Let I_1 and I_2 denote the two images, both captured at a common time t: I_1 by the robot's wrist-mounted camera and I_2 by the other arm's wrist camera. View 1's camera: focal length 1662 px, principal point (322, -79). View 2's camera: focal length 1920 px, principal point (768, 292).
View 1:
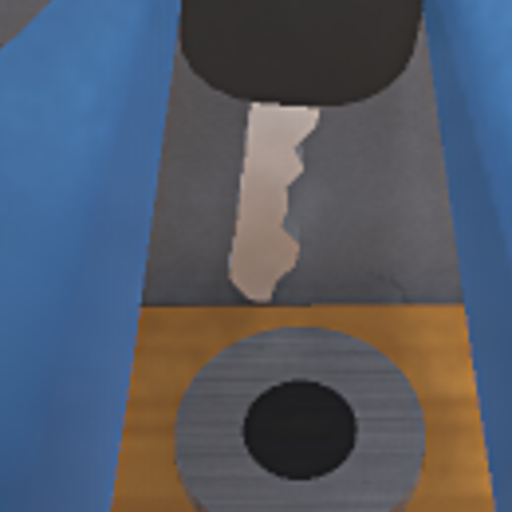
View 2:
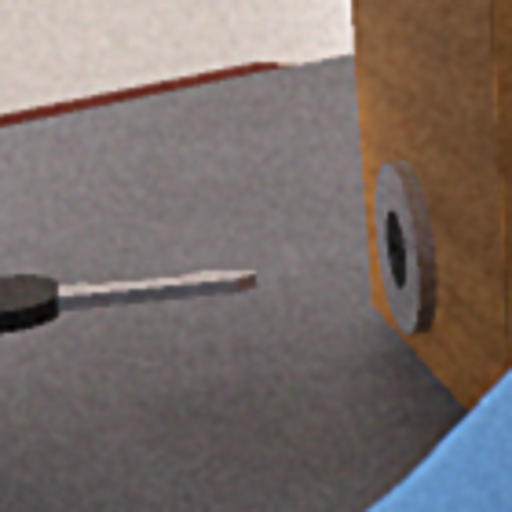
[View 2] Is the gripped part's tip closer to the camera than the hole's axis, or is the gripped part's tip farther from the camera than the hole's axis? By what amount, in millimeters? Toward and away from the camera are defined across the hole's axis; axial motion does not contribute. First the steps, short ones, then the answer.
View 2: tip at (256, 278), hole at (396, 249)
View 1: tip at (259, 291), hole at (300, 429)
Let g be the gap along the axis, d the offset away from view 2's camera, and s the offset downward in view 2
s ≈ 1.9 mm
In view 2 it looks 20.9 mm out along the axis: 0.98 g + 0.22 d = 20.9
In view 1 it looks -4.0 mm across the axis (right is positive): 0.97 d - 0.26 s = -4.0
Solving: g = 22.1 mm, d = -3.6 mm
Answer: 3.6 mm closer

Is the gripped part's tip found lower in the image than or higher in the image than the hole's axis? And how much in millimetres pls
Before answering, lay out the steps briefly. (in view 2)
Tip at (256, 278), hole at (396, 249)
Gap along the axis ≈ 22.2 mm
Pushed straight in, it lands at (402, 260)
Its miss has a component of 12.1 px down in the image
Scale that way ≈ 6.47 px/mm
Offset = 12.1 / 6.47 = 1.9 mm
Answer: 1.9 mm lower

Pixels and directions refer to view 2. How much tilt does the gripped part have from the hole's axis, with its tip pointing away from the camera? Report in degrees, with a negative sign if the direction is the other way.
-6

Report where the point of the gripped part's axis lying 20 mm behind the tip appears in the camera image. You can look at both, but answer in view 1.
(279, 152)

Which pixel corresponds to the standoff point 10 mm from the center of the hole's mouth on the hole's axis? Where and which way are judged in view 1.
(299, 373)

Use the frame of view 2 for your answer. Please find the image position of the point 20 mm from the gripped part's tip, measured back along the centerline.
(115, 292)

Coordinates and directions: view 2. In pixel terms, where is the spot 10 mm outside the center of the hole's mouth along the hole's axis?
(331, 256)

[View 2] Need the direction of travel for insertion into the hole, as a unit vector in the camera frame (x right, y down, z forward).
[0.91, -0.13, 0.39]

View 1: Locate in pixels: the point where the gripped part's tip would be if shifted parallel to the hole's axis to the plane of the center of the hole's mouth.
(263, 422)
